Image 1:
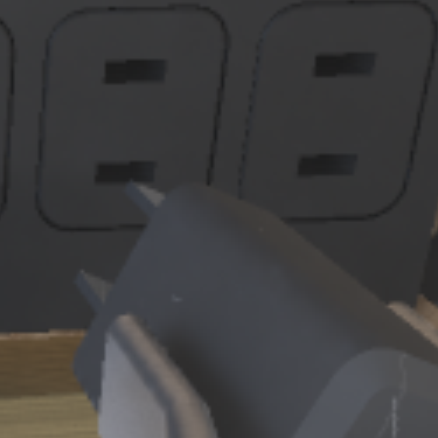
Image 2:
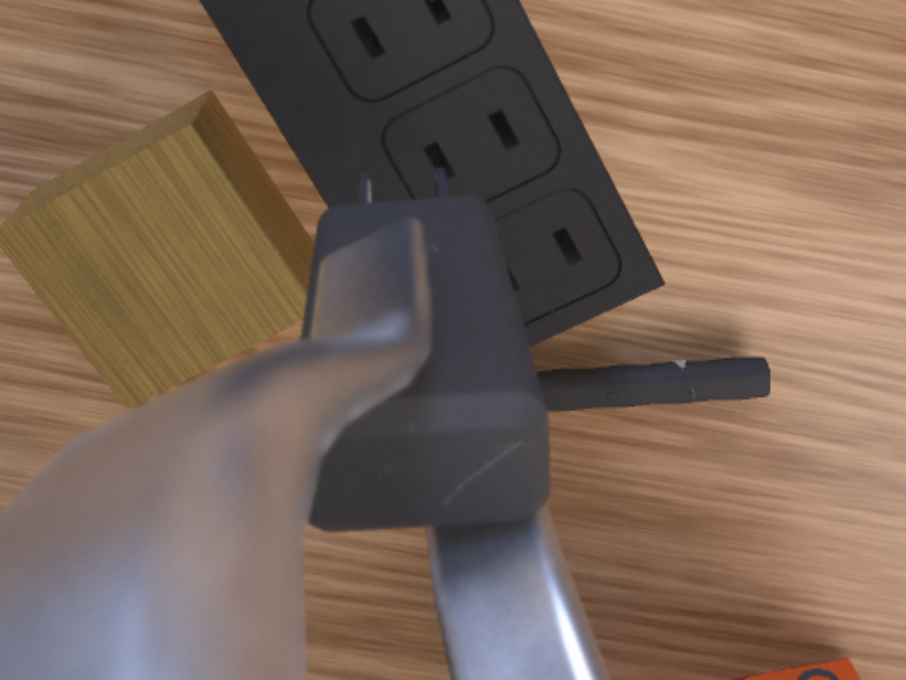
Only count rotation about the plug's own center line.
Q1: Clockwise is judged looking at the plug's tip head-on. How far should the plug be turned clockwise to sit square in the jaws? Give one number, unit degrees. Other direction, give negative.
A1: +24
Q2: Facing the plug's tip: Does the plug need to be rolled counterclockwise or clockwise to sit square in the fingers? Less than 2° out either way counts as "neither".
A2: clockwise
